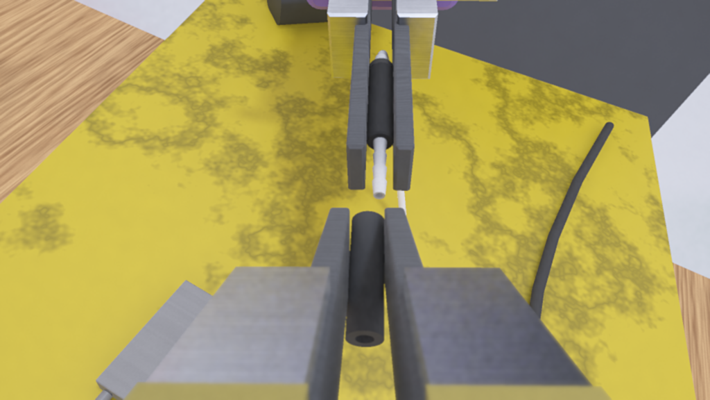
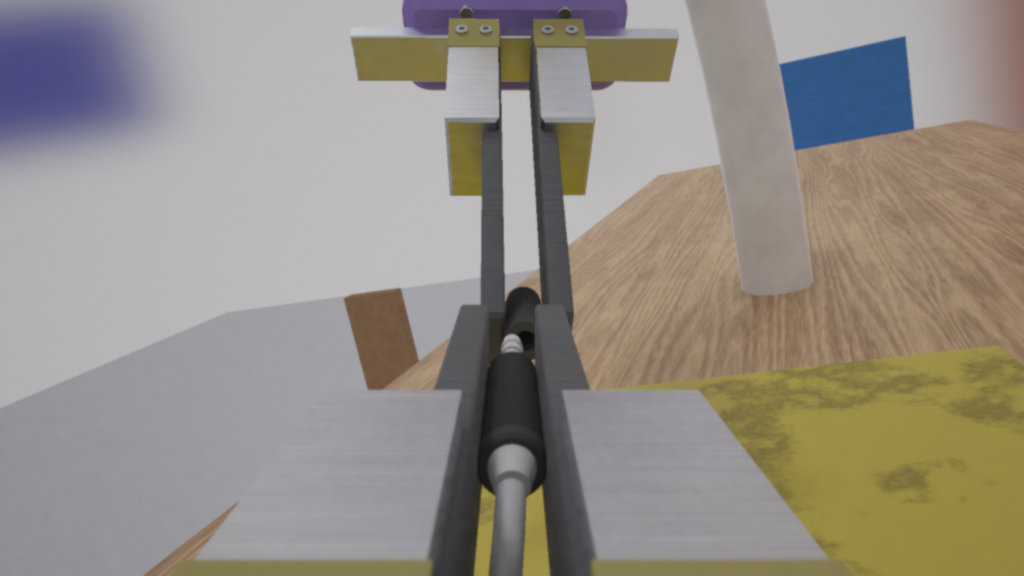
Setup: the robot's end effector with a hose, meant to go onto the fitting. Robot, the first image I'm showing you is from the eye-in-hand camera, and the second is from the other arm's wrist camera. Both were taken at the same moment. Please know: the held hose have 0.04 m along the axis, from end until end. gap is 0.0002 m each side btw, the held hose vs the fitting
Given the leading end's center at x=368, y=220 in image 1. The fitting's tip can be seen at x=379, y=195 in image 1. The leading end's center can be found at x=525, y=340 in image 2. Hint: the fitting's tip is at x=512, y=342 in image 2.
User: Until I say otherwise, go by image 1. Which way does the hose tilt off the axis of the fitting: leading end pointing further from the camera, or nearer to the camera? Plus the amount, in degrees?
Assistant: 1° further
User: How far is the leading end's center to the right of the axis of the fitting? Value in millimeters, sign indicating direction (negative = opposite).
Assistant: -3
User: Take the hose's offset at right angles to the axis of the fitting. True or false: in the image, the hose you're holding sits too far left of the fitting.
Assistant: True
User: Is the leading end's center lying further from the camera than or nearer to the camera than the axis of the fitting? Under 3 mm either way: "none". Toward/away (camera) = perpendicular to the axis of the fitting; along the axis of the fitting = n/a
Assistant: none
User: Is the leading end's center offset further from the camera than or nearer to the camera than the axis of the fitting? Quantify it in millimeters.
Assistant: 2 mm further
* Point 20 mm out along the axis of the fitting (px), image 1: x=378, y=247
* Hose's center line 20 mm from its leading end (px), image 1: x=366, y=275
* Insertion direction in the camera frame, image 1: [0.04, -0.78, 0.62]
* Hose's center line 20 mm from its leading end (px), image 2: x=524, y=320
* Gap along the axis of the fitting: 9 mm
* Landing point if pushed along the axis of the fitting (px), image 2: x=526, y=350
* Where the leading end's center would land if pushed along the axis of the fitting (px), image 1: x=368, y=199
